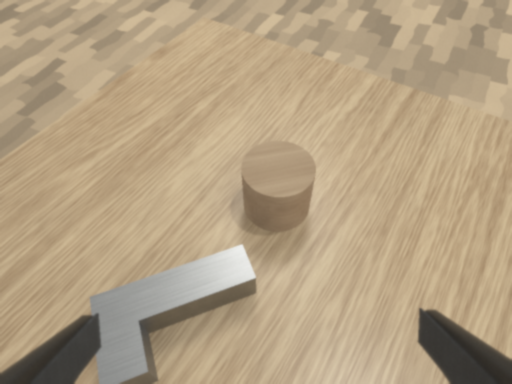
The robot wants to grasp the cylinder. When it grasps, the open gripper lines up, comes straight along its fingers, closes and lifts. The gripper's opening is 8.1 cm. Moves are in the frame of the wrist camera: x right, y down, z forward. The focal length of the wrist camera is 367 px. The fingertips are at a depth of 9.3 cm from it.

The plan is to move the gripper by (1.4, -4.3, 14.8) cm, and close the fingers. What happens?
It's held firmly, and lifts cleanly.

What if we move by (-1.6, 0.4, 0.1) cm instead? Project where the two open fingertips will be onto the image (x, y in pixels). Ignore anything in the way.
(39, 345) and (354, 340)

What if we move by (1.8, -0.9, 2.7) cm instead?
(188, 272) and (436, 268)

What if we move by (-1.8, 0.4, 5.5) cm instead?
(112, 288) and (312, 285)

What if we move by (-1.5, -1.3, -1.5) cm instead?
(0, 293) and (376, 287)

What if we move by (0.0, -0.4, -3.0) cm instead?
(28, 371) and (493, 364)
